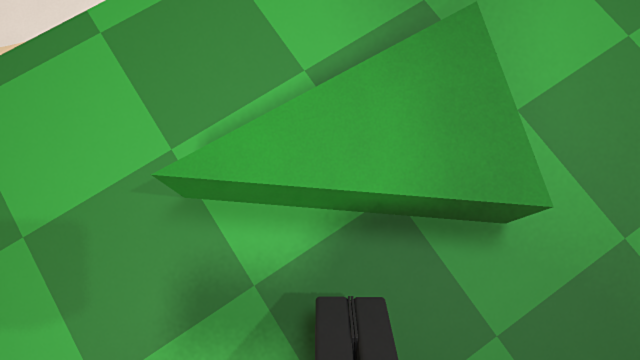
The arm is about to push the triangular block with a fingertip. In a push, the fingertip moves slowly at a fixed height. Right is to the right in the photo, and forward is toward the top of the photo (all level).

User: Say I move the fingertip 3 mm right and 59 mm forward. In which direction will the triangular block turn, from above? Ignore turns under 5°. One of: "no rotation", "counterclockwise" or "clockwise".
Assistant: clockwise
